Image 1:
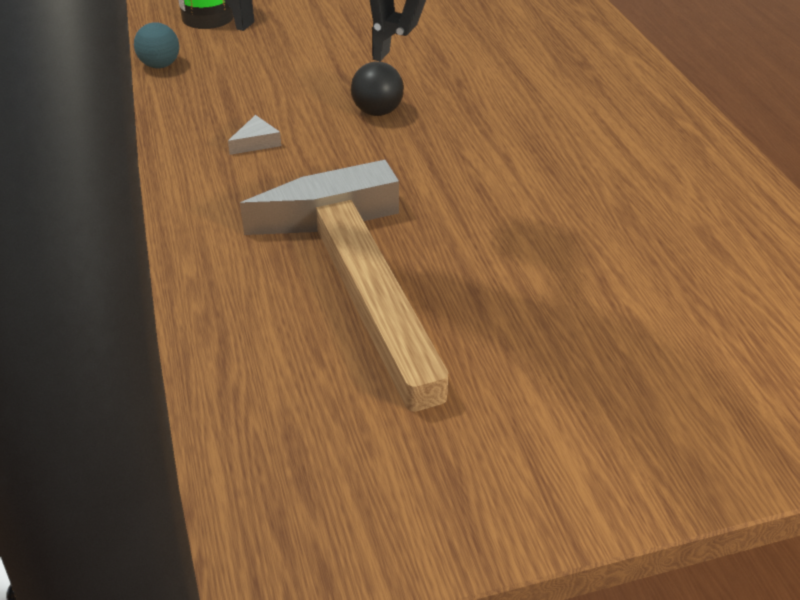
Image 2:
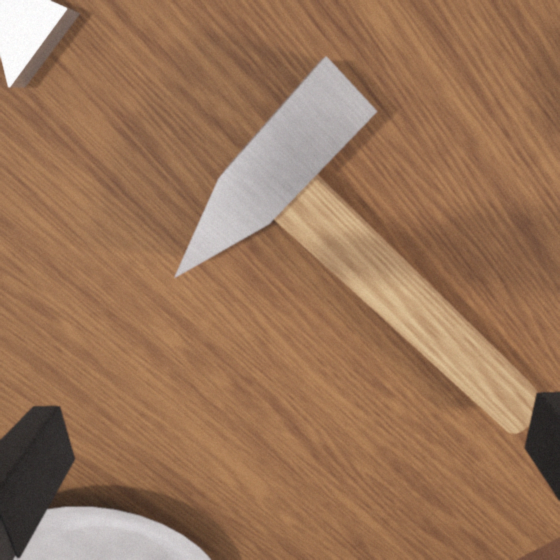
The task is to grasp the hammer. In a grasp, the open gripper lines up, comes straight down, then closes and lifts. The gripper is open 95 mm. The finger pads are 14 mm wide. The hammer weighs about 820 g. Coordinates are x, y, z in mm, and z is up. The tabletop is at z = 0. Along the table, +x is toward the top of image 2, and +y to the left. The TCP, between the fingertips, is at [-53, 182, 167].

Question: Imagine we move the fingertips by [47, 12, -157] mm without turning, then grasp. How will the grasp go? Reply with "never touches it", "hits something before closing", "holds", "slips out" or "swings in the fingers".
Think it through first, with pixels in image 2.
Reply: Open fingertips: [166, 128] and [362, 120]
Their height above the table: 10 mm
Way in: a finger hits the hammer at [372, 106].
Answer: hits something before closing
